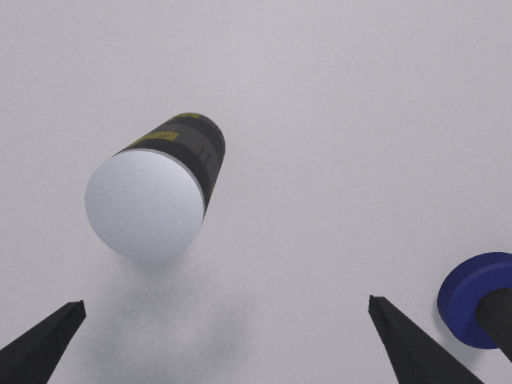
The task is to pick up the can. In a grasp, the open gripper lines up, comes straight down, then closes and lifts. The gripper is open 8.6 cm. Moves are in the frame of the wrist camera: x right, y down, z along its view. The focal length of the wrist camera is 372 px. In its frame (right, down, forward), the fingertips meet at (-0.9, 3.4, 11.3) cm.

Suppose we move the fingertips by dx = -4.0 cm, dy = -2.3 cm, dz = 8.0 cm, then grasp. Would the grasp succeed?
Yes.

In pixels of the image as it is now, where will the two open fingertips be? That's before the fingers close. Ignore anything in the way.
(79, 215) and (244, 212)

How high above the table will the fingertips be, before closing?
11.1 cm

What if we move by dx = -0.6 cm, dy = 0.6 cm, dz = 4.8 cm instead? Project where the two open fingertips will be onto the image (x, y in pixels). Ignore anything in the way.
(122, 287) and (320, 284)

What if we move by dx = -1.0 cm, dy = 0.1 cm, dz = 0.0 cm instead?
(53, 312) and (336, 307)

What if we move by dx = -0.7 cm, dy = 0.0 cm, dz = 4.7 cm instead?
(120, 273) and (319, 270)

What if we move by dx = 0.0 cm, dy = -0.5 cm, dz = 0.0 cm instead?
(85, 292) and (368, 287)

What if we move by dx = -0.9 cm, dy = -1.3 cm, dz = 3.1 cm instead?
(98, 250) and (320, 246)

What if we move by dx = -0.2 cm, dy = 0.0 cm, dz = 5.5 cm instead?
(137, 270) and (327, 266)

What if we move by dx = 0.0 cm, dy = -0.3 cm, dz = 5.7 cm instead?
(142, 261) and (330, 258)
